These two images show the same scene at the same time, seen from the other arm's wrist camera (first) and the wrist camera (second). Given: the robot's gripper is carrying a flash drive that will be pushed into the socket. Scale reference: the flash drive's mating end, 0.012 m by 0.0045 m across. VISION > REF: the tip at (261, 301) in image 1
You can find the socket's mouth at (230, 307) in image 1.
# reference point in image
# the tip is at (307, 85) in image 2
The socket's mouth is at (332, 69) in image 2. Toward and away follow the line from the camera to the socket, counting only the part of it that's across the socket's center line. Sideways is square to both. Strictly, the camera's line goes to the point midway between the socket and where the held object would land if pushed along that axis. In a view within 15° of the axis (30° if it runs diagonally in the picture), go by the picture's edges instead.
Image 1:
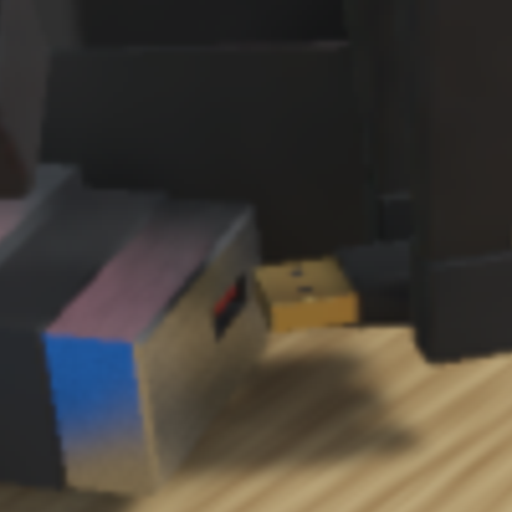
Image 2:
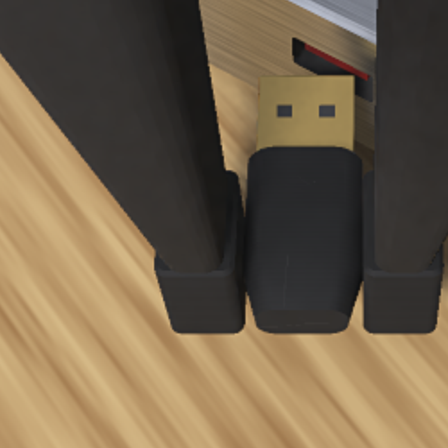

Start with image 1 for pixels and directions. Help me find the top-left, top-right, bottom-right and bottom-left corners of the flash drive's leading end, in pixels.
(251, 268), (270, 305), (271, 335), (253, 297)

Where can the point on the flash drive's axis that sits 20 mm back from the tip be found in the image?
(400, 281)

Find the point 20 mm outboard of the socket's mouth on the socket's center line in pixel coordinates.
(366, 318)

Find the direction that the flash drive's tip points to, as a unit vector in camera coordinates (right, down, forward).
[-0.95, 0.12, -0.28]

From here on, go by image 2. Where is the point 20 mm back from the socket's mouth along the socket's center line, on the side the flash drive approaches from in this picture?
(243, 174)

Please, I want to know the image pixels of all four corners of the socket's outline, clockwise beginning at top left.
(291, 35), (374, 77), (373, 103), (292, 62)

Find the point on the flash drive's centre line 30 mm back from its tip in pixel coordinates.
(302, 293)

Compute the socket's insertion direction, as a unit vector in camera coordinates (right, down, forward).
[0.54, -0.72, 0.43]

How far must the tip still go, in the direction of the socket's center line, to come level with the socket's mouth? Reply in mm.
5.1 mm

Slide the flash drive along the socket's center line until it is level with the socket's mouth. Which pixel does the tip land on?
(329, 59)

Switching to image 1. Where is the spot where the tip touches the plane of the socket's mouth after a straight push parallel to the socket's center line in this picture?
(227, 298)

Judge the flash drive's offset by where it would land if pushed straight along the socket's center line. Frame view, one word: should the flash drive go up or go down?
down

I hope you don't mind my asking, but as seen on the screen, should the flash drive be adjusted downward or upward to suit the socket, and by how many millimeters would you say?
Downward, 1.2 mm

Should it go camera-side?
No.

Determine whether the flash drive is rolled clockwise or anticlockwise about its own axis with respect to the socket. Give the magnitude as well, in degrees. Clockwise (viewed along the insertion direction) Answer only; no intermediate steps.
0.0 degrees

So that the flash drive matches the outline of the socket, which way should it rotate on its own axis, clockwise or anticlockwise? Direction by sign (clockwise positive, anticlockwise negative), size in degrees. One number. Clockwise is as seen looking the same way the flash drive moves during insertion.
0.0

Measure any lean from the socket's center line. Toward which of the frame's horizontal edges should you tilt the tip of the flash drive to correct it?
Toward the top edge

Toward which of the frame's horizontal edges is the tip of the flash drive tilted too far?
Toward the bottom edge

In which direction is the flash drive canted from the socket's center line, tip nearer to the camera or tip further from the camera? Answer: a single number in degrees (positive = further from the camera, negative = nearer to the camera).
-30.8
